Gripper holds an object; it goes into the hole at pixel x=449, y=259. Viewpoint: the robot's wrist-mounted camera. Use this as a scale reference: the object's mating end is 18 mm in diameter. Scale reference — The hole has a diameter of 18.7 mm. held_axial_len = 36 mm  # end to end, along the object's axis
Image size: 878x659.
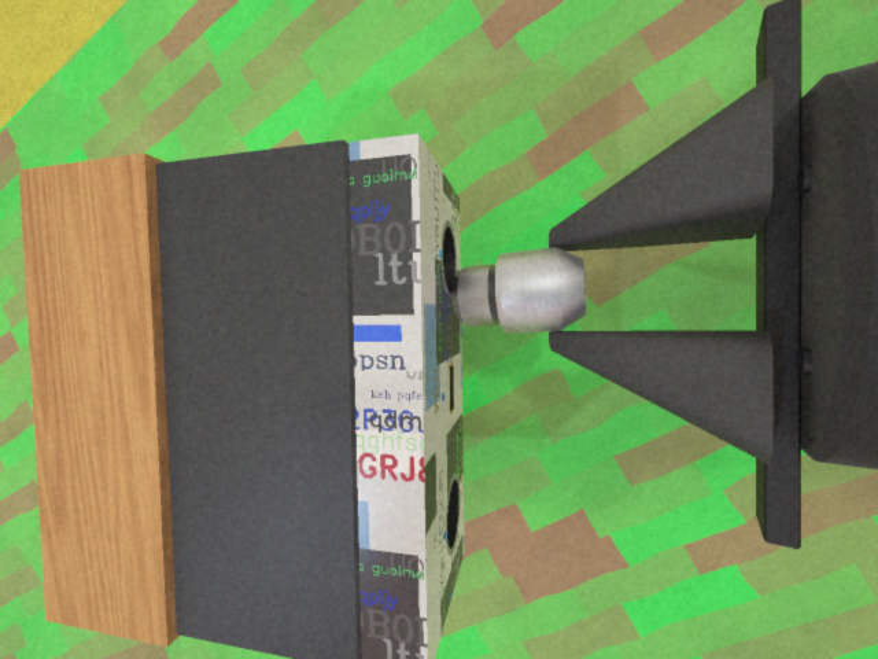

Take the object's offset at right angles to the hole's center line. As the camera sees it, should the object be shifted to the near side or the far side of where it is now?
the near side

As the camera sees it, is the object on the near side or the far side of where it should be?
the far side

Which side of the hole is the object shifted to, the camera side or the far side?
The far side, 6.4 mm.

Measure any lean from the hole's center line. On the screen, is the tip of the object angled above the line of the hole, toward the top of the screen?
No

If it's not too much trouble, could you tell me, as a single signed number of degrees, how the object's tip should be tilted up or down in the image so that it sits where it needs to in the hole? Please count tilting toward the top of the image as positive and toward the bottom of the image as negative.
+4°

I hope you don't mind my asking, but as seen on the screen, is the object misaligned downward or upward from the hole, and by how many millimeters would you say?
Downward, 11.2 mm

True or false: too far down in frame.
True

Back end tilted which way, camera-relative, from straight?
Toward the camera.

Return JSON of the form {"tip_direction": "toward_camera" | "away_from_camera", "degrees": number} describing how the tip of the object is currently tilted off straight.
{"tip_direction": "away_from_camera", "degrees": 8}
